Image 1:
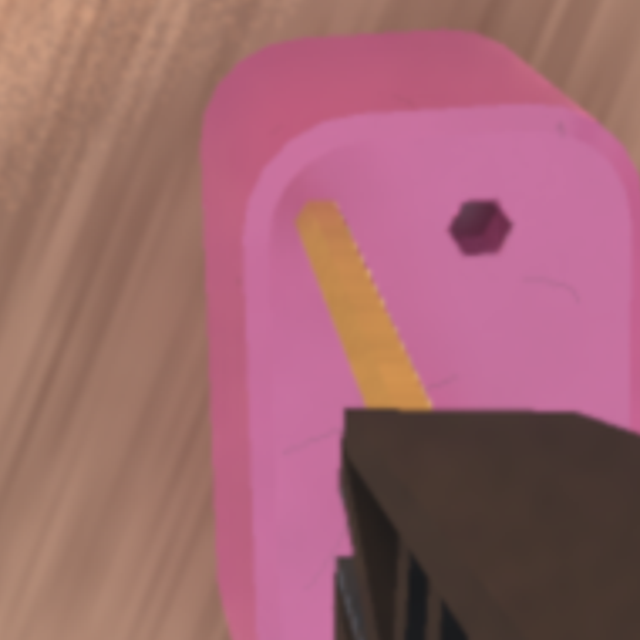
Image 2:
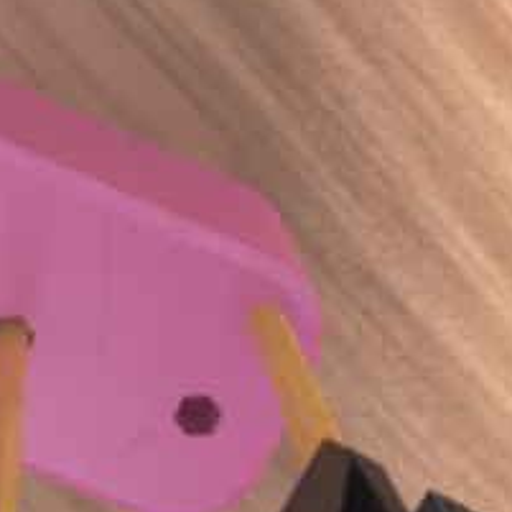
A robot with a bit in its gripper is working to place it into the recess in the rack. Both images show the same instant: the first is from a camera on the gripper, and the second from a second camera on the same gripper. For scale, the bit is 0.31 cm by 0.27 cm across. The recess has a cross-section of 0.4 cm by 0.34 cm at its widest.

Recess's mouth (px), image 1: (481, 228)
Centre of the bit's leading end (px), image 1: (319, 220)
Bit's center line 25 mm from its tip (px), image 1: (386, 377)
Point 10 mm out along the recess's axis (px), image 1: (525, 281)
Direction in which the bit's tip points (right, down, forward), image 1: [-0.01, -0.21, 0.98]
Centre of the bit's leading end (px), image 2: (264, 317)
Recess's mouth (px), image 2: (198, 416)
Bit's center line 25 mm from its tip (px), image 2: (315, 436)
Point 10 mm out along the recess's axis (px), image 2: (208, 470)
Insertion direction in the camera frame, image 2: [0.00, -0.25, 0.97]
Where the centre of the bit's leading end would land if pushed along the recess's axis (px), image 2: (264, 316)
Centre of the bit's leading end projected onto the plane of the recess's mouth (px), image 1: (319, 219)
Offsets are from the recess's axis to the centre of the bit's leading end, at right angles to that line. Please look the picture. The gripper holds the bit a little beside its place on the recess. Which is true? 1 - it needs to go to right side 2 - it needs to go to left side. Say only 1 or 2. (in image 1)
1
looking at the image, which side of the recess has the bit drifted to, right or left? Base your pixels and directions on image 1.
left
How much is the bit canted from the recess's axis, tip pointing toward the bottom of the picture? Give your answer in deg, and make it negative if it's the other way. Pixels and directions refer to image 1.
0
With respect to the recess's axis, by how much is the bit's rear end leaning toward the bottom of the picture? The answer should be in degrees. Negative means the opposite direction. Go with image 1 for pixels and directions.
0
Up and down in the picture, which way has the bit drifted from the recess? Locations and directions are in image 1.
Up
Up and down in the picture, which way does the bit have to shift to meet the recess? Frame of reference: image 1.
Down
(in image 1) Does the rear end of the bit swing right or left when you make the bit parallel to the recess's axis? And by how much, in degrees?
Right, 3°
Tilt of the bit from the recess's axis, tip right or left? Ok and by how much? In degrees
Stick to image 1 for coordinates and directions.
Right, 3°
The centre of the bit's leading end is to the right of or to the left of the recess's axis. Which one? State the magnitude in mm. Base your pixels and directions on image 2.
Right, 7 mm
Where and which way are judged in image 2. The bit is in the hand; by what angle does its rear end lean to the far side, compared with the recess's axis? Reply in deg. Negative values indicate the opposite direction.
-2
